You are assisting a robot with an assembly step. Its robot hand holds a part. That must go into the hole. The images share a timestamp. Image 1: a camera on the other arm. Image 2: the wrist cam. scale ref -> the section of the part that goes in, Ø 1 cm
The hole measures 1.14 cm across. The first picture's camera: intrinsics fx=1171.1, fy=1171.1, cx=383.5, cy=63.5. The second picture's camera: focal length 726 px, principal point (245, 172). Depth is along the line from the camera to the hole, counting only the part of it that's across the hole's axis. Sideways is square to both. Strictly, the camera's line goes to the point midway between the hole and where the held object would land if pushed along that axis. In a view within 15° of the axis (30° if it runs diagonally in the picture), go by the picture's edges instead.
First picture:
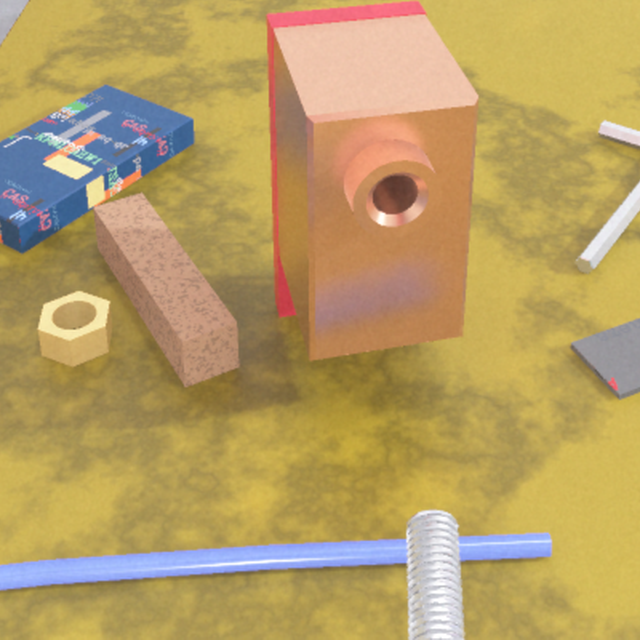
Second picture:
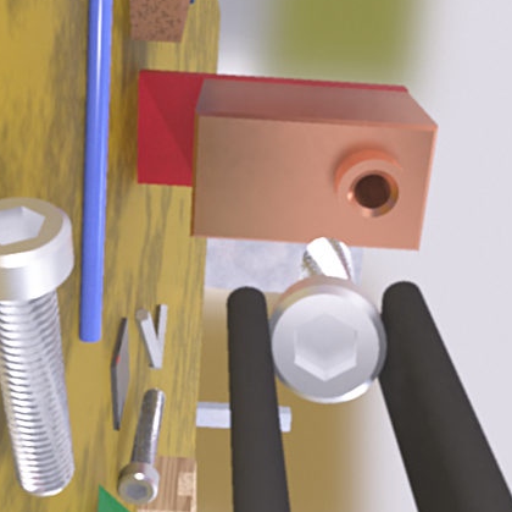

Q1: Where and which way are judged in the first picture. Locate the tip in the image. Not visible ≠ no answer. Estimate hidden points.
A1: (432, 524)

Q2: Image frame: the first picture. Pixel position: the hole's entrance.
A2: (397, 199)

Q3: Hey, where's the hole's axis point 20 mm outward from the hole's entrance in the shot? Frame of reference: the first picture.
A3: (420, 249)

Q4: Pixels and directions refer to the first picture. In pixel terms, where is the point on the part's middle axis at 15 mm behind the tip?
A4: (435, 598)

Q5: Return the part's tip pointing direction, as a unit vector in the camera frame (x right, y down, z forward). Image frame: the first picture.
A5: [0.00, -0.58, 0.82]

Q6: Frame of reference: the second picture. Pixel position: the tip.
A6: (326, 261)

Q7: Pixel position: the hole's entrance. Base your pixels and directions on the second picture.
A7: (373, 193)

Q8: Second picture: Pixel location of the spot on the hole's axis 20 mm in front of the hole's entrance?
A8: (385, 219)

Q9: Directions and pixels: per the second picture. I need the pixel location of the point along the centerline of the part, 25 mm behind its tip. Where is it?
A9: (326, 291)

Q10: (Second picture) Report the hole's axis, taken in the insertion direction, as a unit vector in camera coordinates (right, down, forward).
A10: [0.01, -0.33, 0.94]

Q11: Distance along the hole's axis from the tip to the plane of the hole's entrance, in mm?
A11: 74 mm

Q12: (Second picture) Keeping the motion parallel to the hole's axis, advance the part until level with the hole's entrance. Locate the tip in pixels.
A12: (302, 150)

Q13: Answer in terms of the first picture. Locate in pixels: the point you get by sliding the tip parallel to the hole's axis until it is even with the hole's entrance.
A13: (346, 283)

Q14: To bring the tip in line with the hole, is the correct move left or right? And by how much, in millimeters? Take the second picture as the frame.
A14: Right, 16 mm

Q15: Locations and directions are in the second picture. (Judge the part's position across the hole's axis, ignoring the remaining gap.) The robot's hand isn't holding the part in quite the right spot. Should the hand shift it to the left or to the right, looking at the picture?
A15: It should shift it to the right.

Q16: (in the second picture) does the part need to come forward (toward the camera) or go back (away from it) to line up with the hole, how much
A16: back, 21 mm

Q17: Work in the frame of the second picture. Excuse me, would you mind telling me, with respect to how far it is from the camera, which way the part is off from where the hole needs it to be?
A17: Too near the camera

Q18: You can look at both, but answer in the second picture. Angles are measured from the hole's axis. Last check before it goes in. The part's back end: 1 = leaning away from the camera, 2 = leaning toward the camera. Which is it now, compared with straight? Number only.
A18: 2

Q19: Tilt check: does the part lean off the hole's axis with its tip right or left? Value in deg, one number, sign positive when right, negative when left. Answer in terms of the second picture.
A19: 1
